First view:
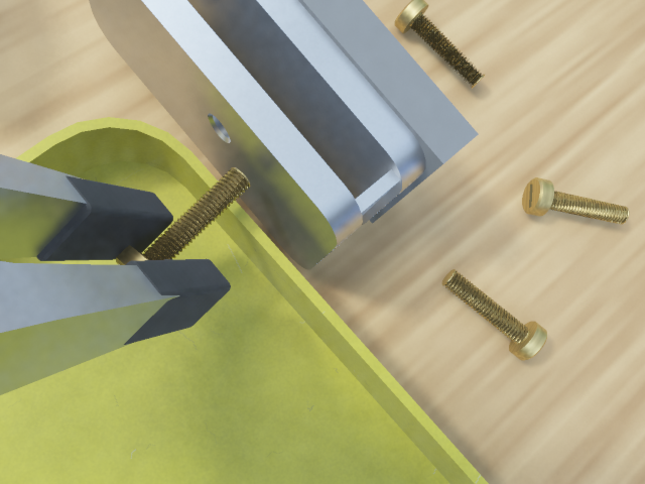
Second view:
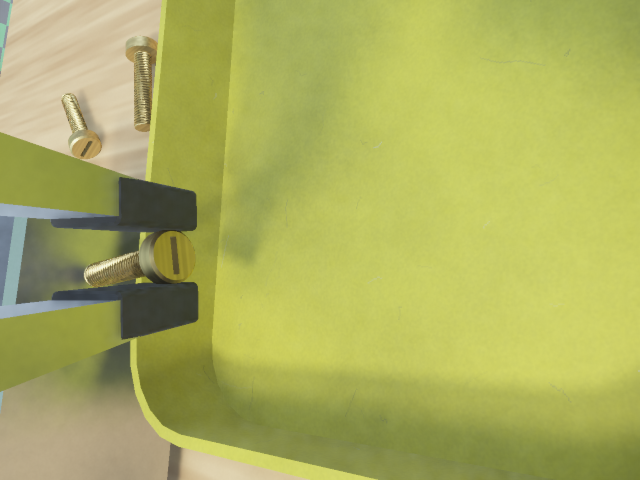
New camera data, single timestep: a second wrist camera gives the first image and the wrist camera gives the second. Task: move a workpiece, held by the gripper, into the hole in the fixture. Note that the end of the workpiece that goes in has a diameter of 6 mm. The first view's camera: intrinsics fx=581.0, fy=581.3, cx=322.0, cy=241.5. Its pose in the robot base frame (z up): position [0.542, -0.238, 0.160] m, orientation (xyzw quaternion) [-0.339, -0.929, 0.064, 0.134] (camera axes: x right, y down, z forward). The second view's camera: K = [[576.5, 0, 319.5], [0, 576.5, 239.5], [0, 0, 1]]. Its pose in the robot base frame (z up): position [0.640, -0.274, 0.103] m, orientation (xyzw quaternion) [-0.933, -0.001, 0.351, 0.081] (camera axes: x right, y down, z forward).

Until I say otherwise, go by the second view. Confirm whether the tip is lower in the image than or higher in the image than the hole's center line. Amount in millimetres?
higher, 12.3 mm

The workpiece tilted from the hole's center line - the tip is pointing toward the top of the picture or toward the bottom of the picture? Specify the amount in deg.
down, 6°

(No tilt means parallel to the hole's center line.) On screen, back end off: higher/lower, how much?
Higher, 6°
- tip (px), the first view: [241, 176]
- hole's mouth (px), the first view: [218, 128]
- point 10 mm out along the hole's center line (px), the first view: [183, 153]
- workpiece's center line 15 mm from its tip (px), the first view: [193, 222]
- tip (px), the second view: [95, 275]
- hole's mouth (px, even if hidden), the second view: [86, 326]
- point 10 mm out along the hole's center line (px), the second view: [107, 328]
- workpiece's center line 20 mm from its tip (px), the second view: [141, 263]
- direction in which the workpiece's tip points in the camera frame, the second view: [-0.76, 0.17, 0.63]
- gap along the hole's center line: 3.6 mm
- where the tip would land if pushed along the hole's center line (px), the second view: [87, 275]
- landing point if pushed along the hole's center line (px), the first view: [253, 167]

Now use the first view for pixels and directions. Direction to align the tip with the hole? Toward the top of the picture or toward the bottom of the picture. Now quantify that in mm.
up, 11.5 mm

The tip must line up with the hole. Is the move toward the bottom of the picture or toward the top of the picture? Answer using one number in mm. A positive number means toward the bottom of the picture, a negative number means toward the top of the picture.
-11.5

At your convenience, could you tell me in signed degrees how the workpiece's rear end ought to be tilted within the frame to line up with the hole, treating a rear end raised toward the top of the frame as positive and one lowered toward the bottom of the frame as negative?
+6°

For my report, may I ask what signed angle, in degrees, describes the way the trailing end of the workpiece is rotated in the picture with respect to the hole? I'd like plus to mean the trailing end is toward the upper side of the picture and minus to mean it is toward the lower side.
-6°
